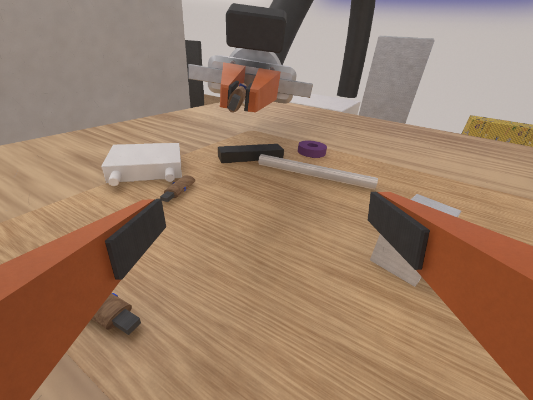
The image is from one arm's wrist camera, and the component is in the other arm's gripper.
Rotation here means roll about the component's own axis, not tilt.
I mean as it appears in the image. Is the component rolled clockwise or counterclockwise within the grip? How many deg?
18 degrees clockwise
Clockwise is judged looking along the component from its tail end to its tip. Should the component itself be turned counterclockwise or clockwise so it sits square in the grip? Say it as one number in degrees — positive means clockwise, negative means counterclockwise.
18
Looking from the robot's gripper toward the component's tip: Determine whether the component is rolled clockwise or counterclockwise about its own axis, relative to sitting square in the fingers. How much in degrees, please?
18 degrees counterclockwise
